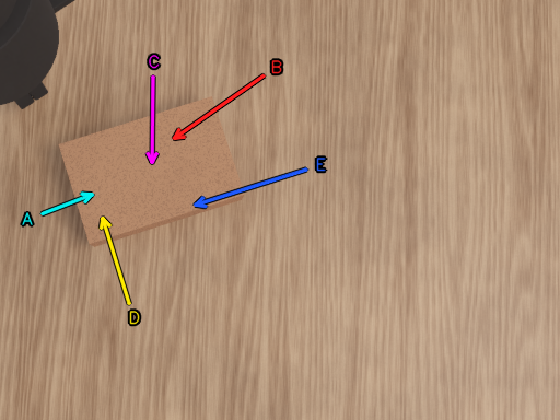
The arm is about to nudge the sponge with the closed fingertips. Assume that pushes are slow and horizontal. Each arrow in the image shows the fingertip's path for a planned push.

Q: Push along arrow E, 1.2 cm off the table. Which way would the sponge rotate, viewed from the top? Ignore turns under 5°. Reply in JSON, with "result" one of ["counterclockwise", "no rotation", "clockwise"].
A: {"result": "clockwise"}

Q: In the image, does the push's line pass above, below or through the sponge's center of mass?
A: Below it

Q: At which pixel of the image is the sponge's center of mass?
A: [152, 172]

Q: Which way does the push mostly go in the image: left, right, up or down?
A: left
